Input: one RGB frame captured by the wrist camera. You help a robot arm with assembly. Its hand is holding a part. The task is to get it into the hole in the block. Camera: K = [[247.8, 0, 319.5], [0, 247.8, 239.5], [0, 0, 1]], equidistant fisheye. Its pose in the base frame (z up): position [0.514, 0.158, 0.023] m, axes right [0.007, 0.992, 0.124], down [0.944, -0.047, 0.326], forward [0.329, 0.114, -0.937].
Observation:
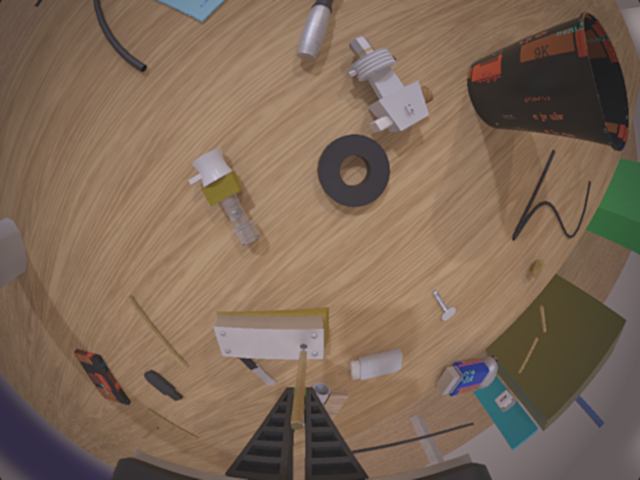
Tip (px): [303, 352]
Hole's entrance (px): [303, 346]
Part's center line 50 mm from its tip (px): [299, 395]
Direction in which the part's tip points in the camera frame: [-0.03, 0.04, 1.00]
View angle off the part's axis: 24°
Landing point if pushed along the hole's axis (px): [303, 349]
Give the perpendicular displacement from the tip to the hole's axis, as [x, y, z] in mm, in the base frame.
[-2.3, 0.1, 0.0]
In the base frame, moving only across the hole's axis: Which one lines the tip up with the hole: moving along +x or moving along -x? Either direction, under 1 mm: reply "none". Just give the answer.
-x
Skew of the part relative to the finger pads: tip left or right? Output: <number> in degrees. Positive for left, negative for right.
0
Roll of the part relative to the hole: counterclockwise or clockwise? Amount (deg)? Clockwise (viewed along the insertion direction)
Can't tell exactly from this view: somewhere between 28° clockwise and 14° counterclockwise. I'd look again from closer, or from another side.
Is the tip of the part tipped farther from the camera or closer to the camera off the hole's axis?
Farther
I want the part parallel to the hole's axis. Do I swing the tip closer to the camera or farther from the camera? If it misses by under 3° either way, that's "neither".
Closer
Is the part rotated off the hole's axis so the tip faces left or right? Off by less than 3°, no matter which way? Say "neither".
neither
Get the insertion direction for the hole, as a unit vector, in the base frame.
[0.00, 0.09, -1.00]
